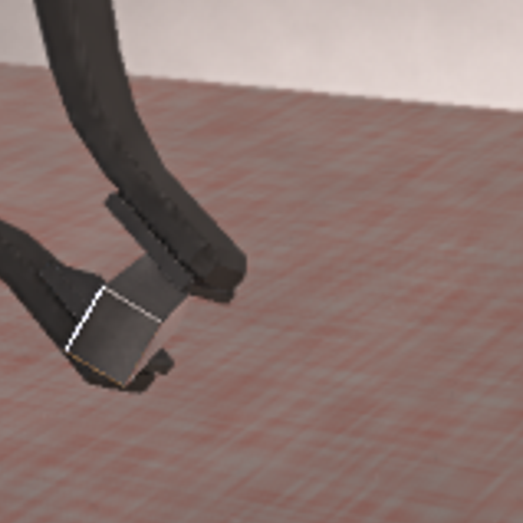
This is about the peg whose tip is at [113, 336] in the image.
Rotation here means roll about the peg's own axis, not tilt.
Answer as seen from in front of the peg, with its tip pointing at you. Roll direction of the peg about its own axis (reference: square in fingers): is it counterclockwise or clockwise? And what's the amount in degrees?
Counterclockwise, 12°
